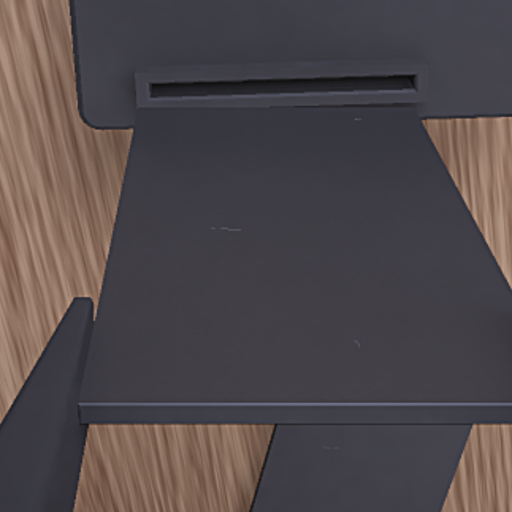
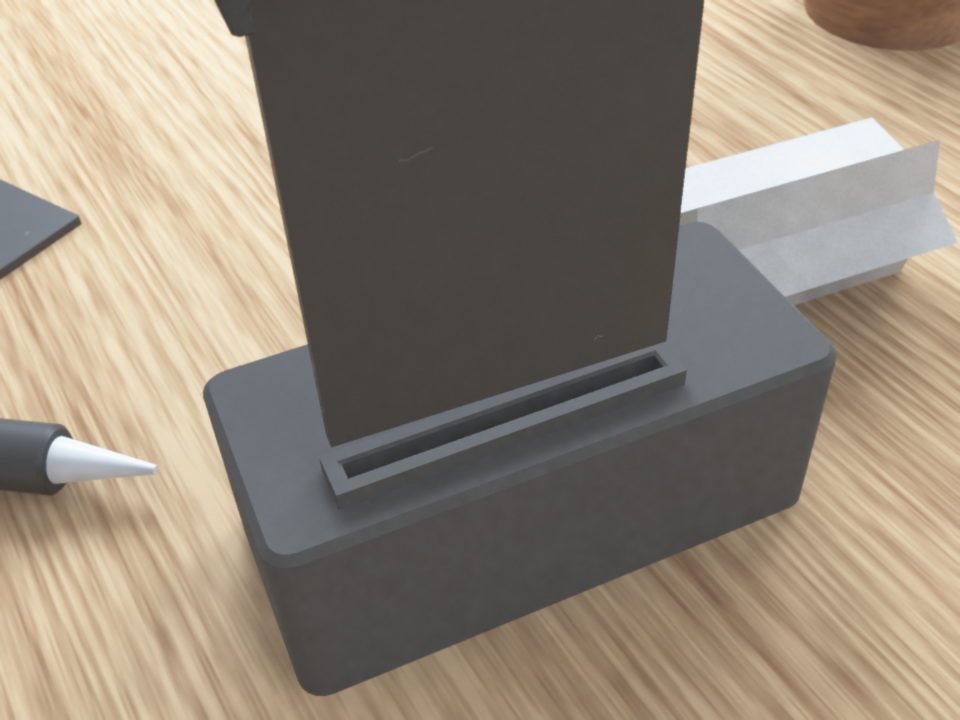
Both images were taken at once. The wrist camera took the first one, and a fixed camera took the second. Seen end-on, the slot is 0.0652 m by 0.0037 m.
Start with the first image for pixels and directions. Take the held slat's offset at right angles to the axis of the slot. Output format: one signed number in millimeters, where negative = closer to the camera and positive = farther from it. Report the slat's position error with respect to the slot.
2
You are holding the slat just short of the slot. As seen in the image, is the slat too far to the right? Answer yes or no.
No
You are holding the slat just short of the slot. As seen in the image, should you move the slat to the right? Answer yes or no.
Yes
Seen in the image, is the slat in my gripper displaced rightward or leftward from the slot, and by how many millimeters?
Leftward, 3 mm
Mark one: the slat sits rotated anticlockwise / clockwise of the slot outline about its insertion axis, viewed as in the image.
clockwise
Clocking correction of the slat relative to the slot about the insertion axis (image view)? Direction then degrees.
CCW 2 deg
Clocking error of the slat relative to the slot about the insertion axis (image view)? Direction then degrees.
CW 2 deg
